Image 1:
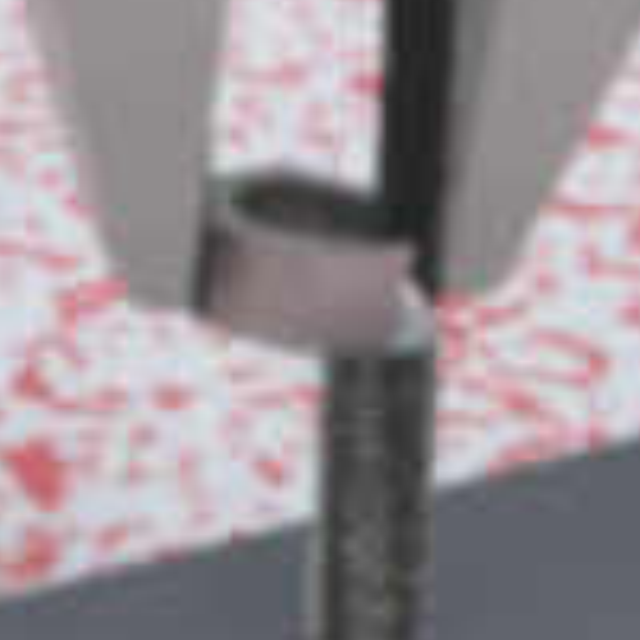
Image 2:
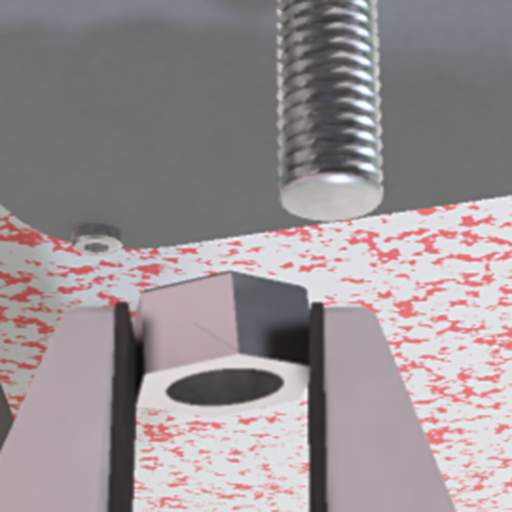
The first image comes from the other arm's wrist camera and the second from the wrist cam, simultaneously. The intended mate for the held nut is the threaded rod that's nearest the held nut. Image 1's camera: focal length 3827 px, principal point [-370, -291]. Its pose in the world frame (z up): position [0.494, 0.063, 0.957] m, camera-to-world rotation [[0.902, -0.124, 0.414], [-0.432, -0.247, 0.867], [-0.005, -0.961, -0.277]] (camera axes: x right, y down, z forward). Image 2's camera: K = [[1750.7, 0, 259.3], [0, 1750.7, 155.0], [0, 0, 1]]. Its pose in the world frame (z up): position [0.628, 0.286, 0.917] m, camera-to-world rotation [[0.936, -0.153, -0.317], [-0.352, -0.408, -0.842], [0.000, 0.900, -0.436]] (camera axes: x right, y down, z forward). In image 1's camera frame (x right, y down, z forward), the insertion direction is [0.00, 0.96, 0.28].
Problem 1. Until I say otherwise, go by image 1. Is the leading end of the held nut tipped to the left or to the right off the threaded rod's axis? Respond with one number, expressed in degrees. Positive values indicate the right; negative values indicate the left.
-5
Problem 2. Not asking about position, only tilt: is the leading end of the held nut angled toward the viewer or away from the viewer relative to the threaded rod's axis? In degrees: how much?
Toward, 1 degree
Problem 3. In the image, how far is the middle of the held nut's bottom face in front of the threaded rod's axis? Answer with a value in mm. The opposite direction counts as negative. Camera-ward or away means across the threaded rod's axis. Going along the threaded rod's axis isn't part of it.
7.7
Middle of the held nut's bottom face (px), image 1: [287, 309]
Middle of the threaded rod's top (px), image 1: [382, 322]
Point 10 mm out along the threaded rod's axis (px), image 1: [392, 130]
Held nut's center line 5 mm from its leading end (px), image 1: [301, 210]
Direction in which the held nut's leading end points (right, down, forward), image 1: [-0.08, 0.96, 0.27]
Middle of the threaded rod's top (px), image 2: [330, 201]
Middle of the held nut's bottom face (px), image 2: [217, 304]
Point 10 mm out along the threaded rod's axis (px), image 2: [334, 371]
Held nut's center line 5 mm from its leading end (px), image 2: [224, 386]
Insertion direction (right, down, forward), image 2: [0.00, -0.90, 0.44]
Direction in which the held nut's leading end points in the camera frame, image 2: [-0.09, -0.90, 0.43]
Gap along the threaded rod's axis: 3.8 mm
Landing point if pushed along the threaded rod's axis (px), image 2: [218, 243]
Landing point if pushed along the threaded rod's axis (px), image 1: [284, 384]
